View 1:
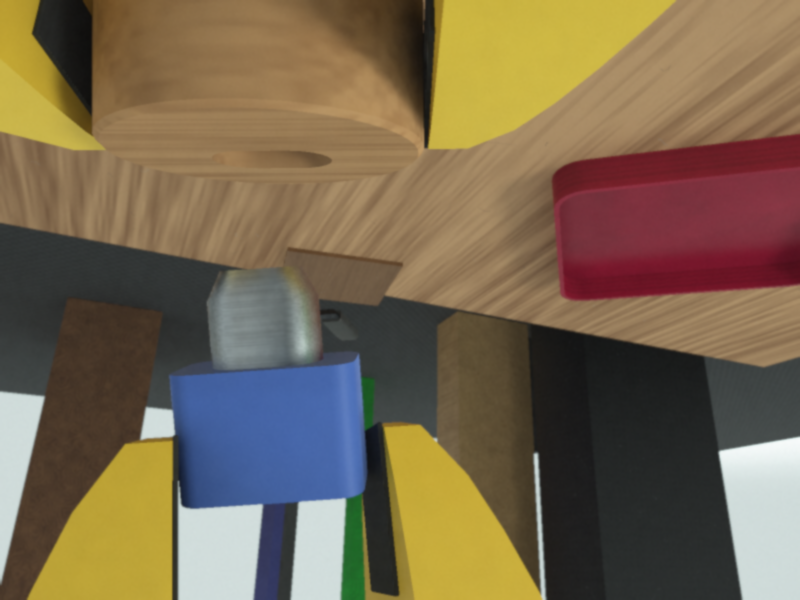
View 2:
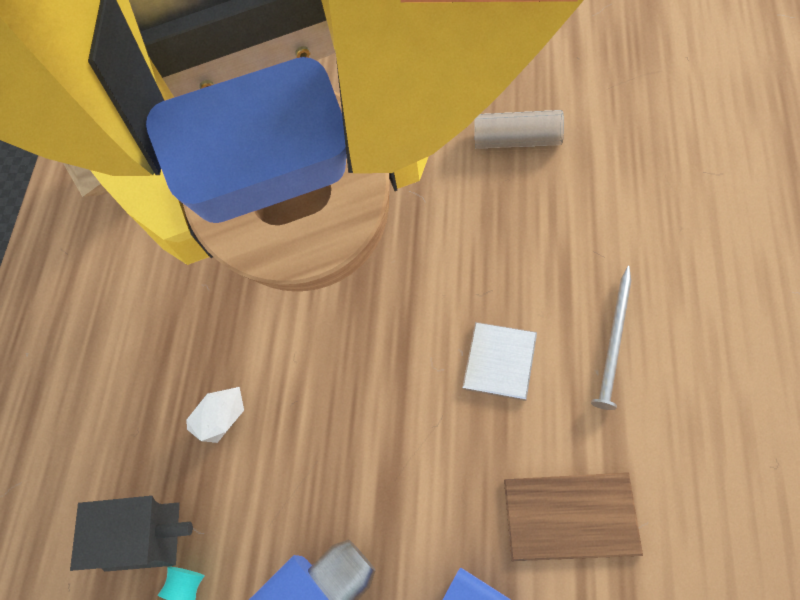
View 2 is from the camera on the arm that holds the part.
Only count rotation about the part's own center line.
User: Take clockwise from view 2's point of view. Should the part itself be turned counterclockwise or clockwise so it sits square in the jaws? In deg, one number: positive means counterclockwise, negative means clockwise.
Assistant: -19
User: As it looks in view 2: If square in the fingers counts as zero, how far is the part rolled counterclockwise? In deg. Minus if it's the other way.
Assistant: 19
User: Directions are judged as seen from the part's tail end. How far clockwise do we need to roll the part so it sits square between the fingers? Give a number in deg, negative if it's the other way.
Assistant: 19
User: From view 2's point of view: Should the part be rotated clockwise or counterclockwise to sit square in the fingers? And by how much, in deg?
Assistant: 19 degrees clockwise
